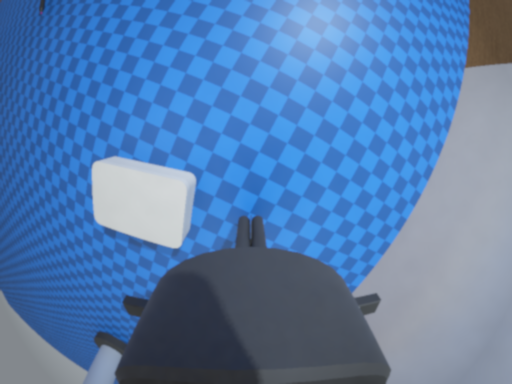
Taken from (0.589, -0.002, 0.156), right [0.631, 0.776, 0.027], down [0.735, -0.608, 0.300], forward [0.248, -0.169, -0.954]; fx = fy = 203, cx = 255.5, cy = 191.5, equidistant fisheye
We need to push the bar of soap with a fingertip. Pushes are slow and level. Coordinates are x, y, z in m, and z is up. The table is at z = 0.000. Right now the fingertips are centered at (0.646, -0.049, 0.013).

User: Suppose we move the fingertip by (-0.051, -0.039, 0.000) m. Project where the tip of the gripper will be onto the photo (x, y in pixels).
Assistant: (172, 208)

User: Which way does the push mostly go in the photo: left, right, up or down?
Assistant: left

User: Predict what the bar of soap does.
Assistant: It slides along with almost no turn.

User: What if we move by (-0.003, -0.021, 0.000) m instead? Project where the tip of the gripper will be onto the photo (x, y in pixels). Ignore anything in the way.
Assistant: (229, 237)
